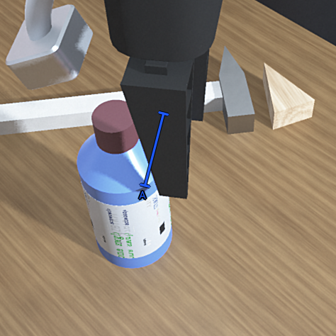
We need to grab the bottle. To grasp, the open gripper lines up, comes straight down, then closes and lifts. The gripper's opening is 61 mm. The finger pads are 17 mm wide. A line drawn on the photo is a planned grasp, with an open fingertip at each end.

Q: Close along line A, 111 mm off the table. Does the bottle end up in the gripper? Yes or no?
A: No
